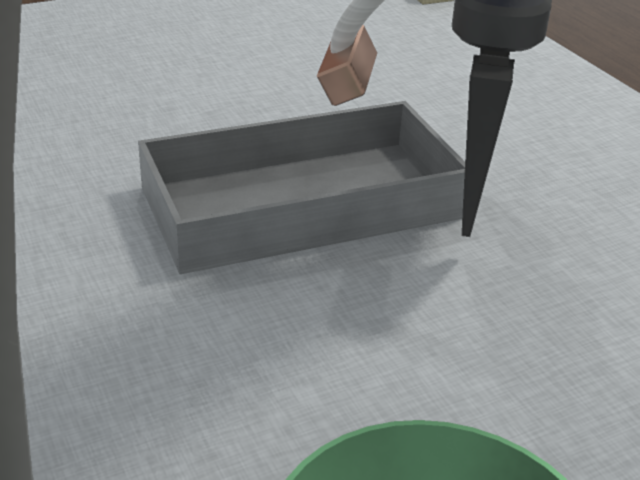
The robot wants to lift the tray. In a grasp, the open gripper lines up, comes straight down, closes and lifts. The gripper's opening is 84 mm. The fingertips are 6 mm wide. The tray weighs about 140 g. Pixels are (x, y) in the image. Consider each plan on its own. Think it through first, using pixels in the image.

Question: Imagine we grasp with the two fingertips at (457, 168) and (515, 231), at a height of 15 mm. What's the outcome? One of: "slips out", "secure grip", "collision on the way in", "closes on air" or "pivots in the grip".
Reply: Way in: clear.
Between the pads: nothing. They close 9 mm to the side of it.
Answer: closes on air

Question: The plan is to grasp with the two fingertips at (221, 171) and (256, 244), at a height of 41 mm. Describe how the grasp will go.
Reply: Way in: clear.
Between the pads: nothing. They close 2 mm short of it.
Answer: The fingers miss it, and close on air.

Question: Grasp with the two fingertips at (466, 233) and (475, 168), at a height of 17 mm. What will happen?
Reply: Way in: clear.
The fingers overlap it by 22 mm from their tips.
They only catch its edge, so the first finger pushes it aside.
Answer: A finger catches its edge, and pushes it aside.
